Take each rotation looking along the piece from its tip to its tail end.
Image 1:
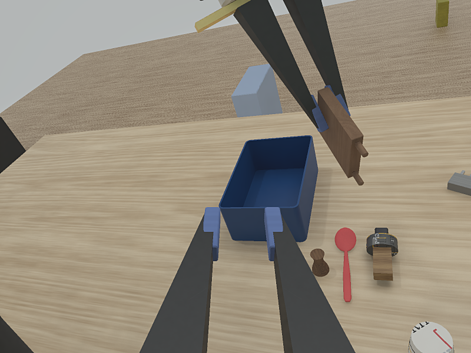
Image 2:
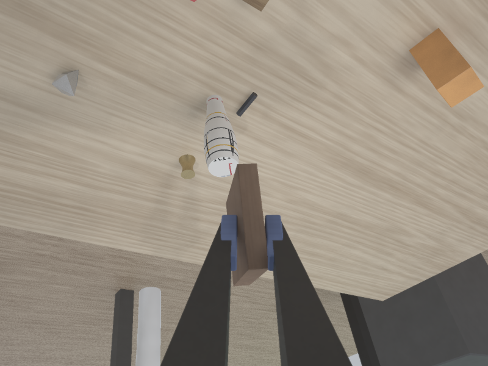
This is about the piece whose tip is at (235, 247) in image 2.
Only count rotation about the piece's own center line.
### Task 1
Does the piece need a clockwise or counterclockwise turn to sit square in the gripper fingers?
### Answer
Counterclockwise
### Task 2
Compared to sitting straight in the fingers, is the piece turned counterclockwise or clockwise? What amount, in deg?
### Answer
Clockwise, 5.8°
